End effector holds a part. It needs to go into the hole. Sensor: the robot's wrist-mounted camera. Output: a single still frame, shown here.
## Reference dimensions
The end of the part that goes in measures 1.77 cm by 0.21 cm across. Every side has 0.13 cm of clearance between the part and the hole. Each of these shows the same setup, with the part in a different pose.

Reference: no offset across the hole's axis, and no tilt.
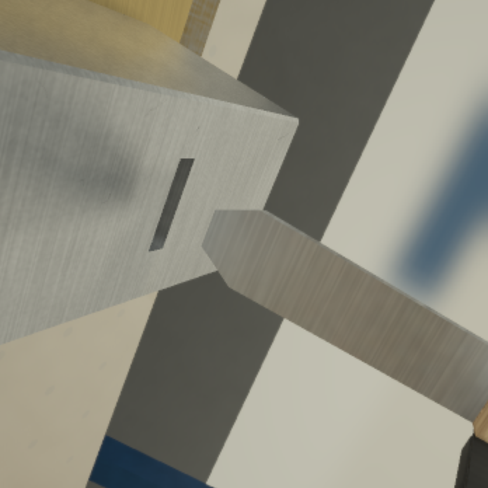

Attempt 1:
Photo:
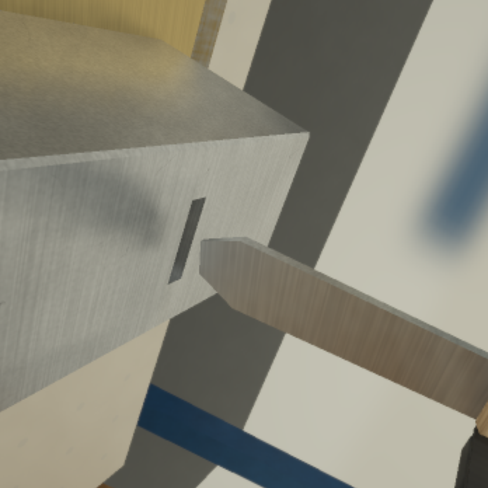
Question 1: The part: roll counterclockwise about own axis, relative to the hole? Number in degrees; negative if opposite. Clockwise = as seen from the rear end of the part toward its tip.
+13
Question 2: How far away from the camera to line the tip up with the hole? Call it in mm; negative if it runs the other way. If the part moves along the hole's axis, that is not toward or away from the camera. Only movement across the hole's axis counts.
+1.8
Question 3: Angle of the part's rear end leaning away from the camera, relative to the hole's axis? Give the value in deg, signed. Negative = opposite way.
-3
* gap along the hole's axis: 4.6 mm

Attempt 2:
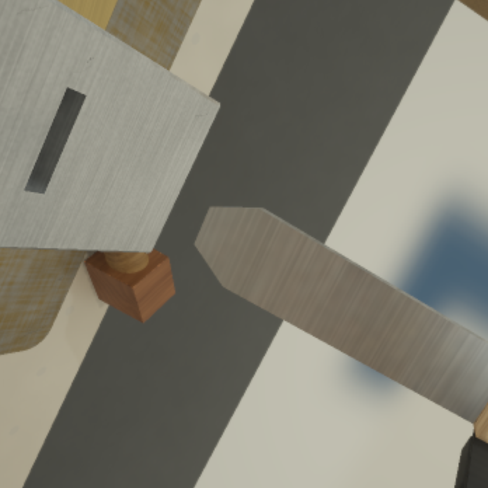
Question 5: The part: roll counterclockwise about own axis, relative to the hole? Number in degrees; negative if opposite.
+8
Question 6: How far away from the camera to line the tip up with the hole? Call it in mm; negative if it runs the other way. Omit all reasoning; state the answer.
-1.8
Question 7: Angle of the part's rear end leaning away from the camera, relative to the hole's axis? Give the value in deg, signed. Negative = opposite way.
+4
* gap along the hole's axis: 27.7 mm

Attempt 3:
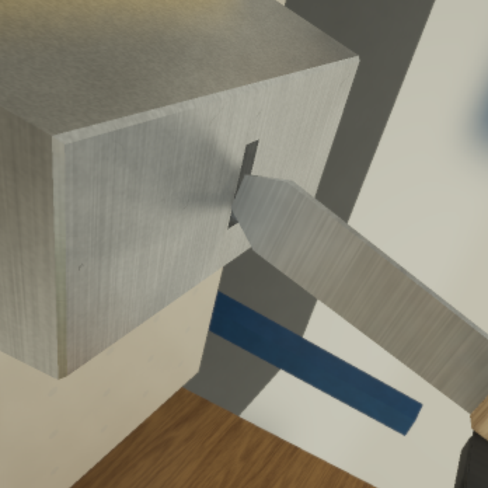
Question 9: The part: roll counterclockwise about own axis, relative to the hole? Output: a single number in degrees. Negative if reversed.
-8
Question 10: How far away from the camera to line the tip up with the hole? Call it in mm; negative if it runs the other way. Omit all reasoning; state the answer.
+1.7
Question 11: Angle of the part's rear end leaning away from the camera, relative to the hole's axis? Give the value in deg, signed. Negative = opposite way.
-2
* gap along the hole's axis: 0.6 mm

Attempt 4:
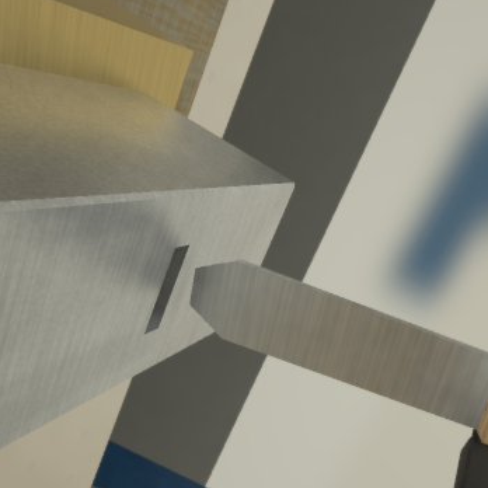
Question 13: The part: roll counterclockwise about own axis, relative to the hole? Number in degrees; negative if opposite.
0
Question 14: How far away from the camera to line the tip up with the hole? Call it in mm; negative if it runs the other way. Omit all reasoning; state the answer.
-4.3
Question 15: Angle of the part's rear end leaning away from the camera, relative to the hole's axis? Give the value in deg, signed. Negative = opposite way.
-5
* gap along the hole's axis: 2.1 mm

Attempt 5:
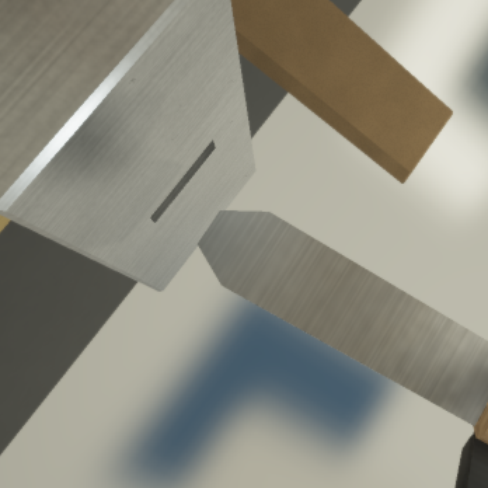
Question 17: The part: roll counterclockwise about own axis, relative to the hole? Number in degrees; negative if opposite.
+1
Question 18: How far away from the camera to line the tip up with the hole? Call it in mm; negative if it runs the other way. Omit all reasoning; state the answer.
+5.1
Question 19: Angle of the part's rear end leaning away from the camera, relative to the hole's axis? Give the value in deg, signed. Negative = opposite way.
-11
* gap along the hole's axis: 9.5 mm

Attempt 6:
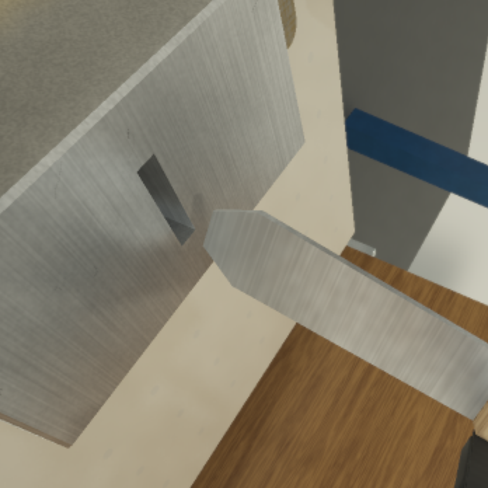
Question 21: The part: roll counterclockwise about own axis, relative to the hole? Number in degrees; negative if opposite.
-36
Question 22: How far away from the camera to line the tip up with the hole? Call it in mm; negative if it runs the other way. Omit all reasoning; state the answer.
-7.9
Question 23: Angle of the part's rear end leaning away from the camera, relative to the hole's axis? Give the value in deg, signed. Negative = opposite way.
+8
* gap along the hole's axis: 3.8 mm

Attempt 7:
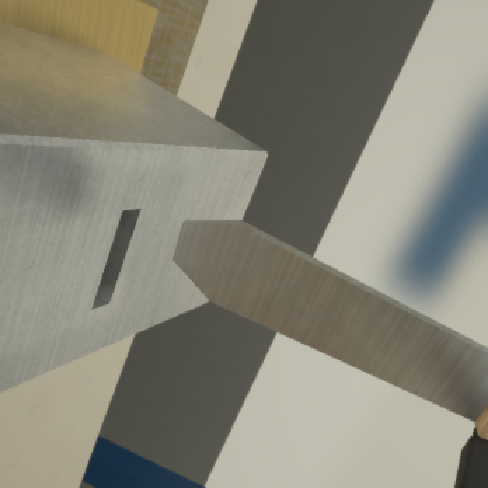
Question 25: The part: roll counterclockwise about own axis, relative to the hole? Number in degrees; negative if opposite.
+11
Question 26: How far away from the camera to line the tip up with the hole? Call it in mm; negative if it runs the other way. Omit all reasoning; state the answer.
+3.8
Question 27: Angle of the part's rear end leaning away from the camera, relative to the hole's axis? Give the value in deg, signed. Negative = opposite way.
+10
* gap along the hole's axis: 8.5 mm
